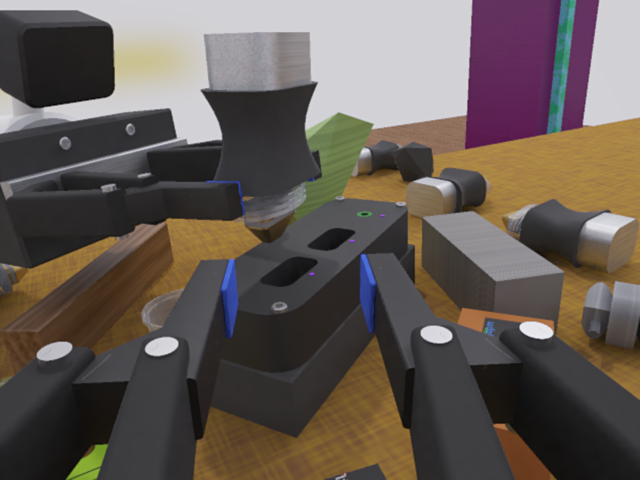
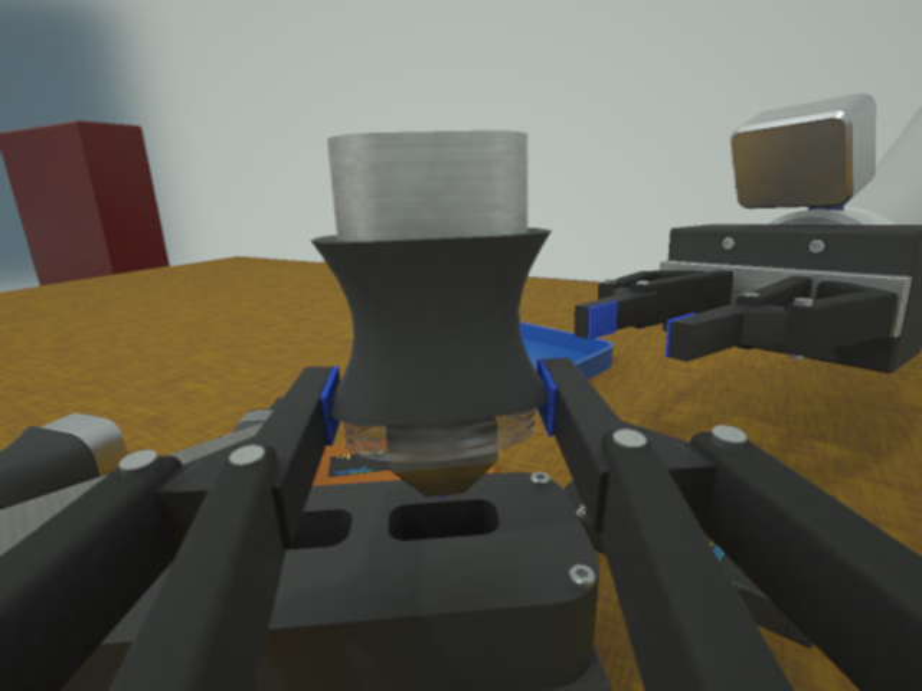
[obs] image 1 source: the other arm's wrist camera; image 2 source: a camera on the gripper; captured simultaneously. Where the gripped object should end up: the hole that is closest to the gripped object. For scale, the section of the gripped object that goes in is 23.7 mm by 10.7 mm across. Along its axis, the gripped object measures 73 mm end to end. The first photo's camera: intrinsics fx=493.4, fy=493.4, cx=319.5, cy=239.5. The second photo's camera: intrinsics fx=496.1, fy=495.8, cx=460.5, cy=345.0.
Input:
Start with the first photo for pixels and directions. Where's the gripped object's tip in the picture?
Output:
(272, 238)

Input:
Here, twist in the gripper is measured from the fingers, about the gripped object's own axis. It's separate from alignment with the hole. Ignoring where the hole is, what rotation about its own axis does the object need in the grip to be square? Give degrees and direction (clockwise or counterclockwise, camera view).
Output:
4° clockwise

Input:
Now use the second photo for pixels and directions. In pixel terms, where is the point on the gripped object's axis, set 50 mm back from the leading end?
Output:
(433, 266)

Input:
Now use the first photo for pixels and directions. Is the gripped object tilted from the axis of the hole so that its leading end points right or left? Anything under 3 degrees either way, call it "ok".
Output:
ok

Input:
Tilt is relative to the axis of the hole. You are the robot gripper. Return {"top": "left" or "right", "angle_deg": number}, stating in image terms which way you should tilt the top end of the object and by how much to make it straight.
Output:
{"top": "left", "angle_deg": 2}

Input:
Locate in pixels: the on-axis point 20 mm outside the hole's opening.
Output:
(285, 222)

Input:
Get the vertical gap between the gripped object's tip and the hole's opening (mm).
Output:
12.7 mm

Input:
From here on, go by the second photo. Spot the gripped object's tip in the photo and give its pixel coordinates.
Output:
(444, 490)

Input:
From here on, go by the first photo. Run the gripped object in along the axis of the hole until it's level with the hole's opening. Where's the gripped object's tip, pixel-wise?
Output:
(275, 268)

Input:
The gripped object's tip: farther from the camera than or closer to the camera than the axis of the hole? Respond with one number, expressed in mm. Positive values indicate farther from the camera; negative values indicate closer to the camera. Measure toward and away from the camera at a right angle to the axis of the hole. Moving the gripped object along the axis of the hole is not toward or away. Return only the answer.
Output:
3.6

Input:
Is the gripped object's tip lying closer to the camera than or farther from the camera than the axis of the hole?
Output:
Farther

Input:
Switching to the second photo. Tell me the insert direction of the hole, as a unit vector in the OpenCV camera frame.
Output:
[0.02, 0.95, 0.31]

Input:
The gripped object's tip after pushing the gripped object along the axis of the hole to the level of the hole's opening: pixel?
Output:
(446, 537)

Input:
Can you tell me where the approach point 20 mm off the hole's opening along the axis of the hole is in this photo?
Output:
(440, 446)

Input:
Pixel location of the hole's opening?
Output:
(443, 518)

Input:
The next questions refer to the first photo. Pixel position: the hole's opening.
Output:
(290, 270)

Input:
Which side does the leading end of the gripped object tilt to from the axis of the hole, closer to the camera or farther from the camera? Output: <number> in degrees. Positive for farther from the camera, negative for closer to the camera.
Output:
1
